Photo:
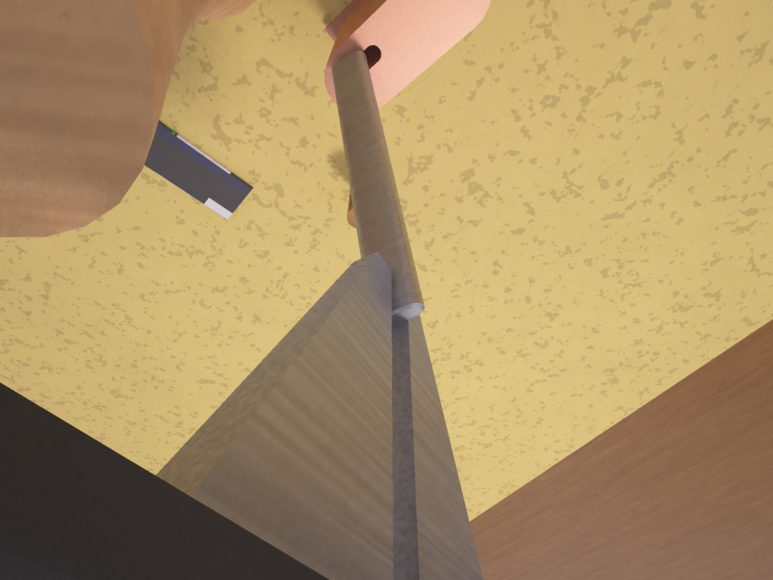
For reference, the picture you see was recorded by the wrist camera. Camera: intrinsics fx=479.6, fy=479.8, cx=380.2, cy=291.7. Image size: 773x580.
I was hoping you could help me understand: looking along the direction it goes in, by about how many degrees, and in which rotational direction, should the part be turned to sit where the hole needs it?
12° counterclockwise

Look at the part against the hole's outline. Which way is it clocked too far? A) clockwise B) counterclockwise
A

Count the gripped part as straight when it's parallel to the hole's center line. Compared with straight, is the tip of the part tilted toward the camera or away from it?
The tip is tilted 11° toward the camera.

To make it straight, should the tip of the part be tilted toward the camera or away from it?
The tip should be tilted 11° away from the camera.

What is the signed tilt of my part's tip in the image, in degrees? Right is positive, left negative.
-13°

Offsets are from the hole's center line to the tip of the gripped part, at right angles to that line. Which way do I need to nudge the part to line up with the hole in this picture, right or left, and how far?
Right, 4.4 mm

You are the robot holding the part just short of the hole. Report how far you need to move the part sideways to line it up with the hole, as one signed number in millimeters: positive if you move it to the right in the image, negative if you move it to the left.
+4.4 mm
